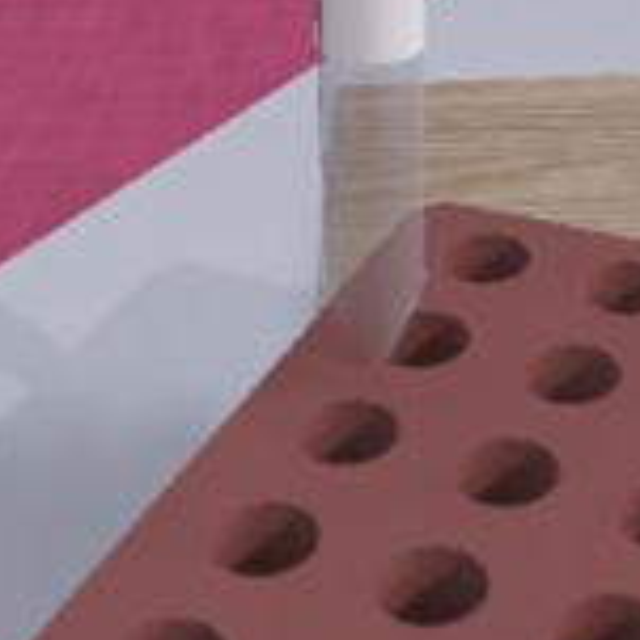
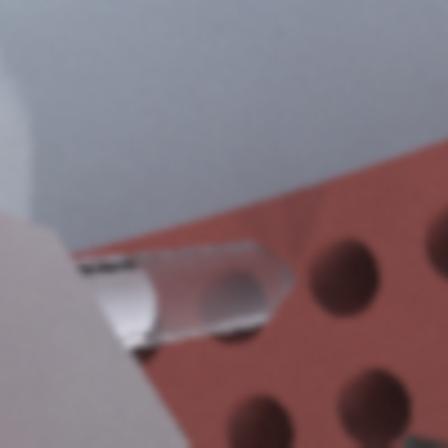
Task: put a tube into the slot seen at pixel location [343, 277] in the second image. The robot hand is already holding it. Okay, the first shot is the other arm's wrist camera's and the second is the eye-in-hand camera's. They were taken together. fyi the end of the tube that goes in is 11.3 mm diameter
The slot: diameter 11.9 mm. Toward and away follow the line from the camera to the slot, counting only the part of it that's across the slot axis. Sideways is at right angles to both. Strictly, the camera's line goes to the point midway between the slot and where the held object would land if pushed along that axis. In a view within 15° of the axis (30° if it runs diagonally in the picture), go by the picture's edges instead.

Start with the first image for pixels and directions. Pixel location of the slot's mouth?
(420, 339)

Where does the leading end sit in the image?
(376, 355)

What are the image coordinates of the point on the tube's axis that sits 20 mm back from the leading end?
(373, 203)

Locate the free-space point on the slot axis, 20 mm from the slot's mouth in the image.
(411, 196)

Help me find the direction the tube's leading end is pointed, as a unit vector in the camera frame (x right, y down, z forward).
[-0.01, 0.86, 0.50]

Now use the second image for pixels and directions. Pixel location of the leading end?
(286, 277)

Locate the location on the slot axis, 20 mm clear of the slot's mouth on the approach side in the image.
(255, 291)

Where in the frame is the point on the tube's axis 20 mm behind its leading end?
(205, 289)

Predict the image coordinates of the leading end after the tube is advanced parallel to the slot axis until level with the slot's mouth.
(295, 275)

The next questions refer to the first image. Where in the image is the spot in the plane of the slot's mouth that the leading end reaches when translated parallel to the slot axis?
(377, 370)

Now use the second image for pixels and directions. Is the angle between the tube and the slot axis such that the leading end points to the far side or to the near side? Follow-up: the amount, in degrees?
5° to the far side

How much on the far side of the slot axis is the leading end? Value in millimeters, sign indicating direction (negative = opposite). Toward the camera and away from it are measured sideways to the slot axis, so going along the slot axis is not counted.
7.7

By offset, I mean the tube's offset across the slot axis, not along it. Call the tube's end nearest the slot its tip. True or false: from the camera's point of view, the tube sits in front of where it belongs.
False

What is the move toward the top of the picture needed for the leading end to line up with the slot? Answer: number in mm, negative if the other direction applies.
-1.4

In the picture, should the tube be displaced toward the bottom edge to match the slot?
Yes

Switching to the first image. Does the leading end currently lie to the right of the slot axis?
no

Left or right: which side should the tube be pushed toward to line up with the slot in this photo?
right
